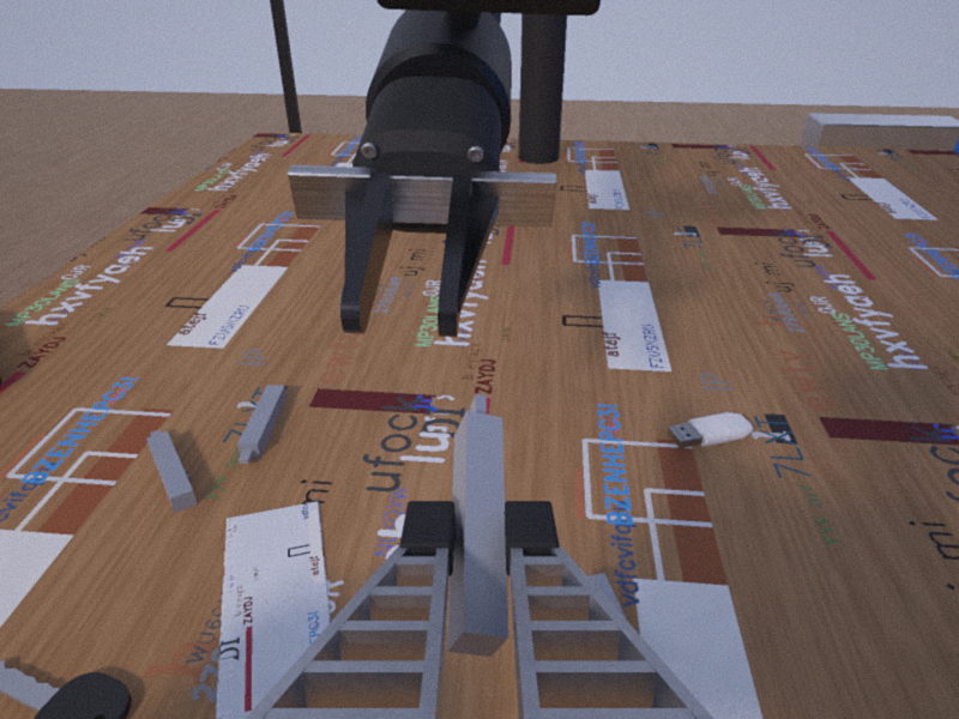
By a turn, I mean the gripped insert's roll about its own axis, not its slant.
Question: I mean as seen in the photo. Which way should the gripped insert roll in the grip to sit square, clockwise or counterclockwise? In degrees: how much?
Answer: counterclockwise, 18.2°
